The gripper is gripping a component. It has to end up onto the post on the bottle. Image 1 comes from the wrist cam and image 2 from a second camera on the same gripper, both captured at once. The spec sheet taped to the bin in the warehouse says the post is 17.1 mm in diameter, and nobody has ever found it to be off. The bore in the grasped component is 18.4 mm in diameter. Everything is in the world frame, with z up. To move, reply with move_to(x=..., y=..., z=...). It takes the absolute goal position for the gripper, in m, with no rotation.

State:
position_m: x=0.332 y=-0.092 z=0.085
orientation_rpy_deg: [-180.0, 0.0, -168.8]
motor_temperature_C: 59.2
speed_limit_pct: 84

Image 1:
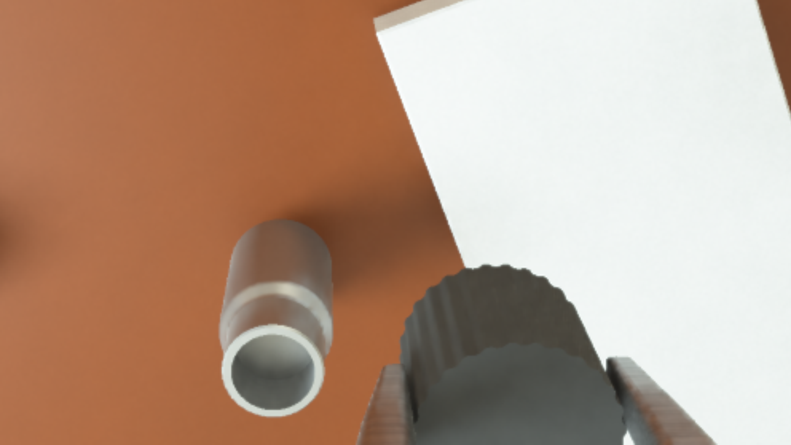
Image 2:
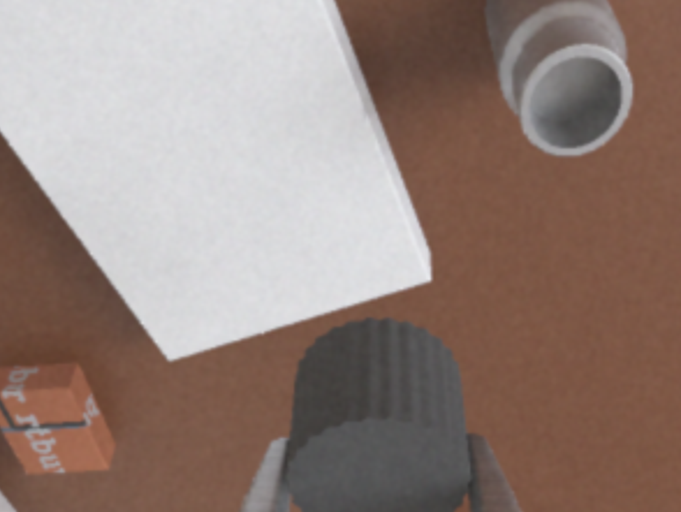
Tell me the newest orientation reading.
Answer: [-180.0, 0.0, -168.8]
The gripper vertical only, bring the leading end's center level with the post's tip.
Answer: move_to(x=0.332, y=-0.092, z=0.049)
